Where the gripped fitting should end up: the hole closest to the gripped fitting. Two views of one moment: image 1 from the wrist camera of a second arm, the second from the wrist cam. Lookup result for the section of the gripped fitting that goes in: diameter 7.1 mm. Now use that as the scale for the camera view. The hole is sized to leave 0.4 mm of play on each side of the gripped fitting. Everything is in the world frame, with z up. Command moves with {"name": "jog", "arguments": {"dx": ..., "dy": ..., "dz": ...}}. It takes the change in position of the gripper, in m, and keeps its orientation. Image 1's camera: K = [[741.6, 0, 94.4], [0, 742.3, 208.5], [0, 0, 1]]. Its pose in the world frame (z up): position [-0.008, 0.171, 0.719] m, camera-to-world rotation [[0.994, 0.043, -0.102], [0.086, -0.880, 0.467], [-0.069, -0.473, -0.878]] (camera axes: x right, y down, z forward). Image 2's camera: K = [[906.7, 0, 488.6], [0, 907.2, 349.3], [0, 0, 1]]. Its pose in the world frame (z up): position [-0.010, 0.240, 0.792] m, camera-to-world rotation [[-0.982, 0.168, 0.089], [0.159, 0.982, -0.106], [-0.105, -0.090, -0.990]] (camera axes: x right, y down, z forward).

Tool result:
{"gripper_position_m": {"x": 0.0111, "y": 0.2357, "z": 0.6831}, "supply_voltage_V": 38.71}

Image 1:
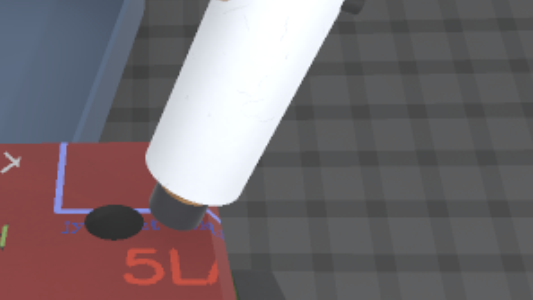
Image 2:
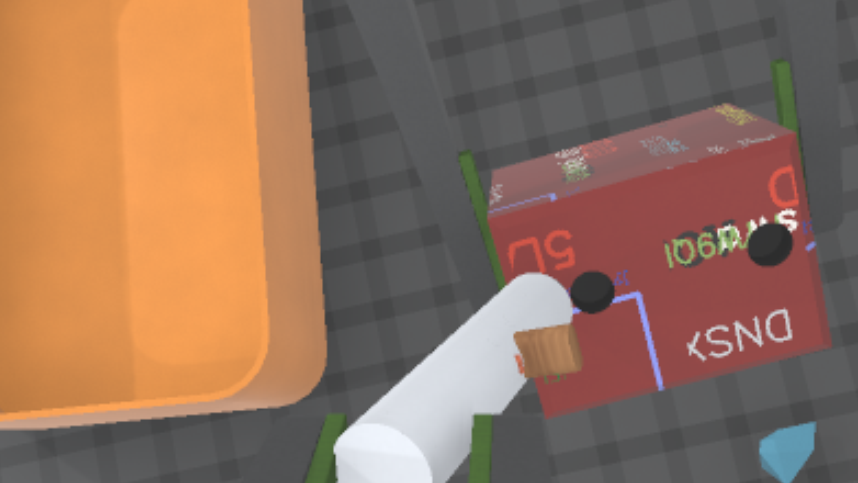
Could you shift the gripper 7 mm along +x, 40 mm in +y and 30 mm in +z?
{"name": "jog", "arguments": {"dx": 0.0070, "dy": 0.0400, "dz": 0.0300}}

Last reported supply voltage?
38.71 V
